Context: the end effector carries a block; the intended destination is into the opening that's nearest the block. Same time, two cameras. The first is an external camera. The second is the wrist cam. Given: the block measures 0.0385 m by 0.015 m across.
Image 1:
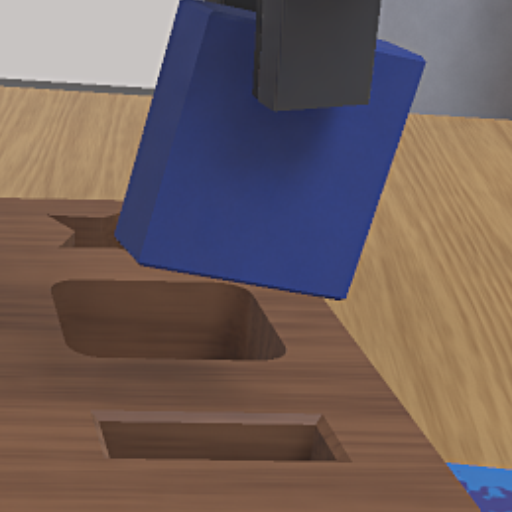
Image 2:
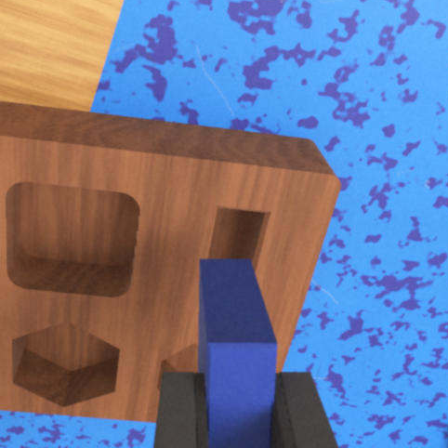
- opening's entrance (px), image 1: x=217, y=435
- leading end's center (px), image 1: x=227, y=270
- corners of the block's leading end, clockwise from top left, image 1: x=117, y=241, x=308, y=275, x=339, y=300, x=140, y=265
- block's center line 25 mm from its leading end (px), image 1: x=270, y=131
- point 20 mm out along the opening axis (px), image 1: x=229, y=331
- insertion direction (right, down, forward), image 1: [-0.03, 0.92, 0.39]
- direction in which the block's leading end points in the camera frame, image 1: [-0.22, 0.91, 0.34]
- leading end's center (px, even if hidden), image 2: x=223, y=315
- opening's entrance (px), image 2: x=231, y=259
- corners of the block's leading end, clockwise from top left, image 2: x=201, y=259, x=247, y=260, x=243, y=368, x=200, y=368
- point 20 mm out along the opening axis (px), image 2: x=238, y=297
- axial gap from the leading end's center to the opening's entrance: 29.0 mm
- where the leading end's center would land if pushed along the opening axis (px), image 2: x=215, y=258
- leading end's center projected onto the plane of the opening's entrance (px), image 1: x=210, y=421
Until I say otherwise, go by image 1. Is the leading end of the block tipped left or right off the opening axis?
left
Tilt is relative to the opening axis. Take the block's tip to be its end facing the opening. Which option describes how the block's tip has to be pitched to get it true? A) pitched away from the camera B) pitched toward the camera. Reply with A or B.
A
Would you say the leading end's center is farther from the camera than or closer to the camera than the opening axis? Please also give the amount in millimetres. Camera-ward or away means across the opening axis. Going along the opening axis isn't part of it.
farther, 5.6 mm
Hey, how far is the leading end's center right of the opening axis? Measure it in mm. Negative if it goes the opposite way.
-1.5
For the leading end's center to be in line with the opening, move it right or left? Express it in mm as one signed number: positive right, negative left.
1.5
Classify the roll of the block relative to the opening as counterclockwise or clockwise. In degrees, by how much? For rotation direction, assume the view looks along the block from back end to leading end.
counterclockwise, 8 deg
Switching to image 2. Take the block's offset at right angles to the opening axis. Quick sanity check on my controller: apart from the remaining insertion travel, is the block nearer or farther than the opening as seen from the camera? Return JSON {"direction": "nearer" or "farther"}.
{"direction": "nearer"}
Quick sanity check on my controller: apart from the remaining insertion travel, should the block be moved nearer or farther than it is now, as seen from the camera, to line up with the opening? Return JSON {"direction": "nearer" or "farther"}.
{"direction": "farther"}
